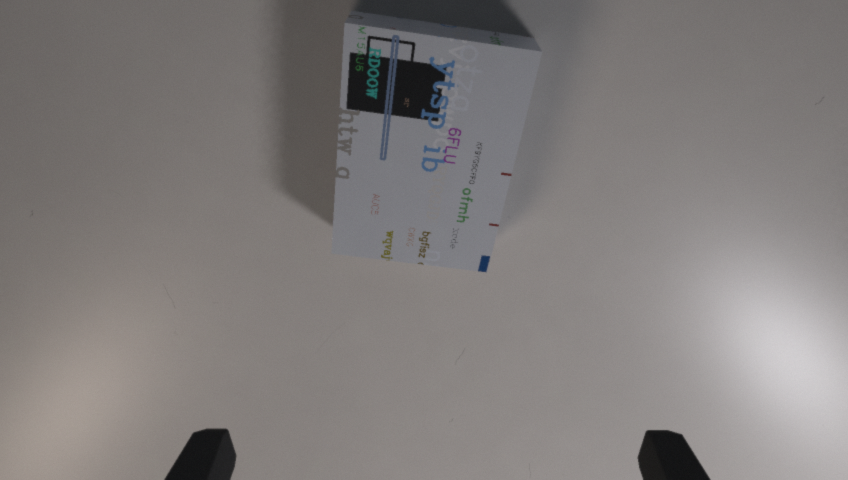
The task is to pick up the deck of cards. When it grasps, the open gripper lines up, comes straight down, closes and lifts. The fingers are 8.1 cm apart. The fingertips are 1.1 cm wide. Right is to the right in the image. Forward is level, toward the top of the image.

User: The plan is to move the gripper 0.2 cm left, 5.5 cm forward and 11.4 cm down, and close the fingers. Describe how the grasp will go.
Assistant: It slips out as the fingers close.
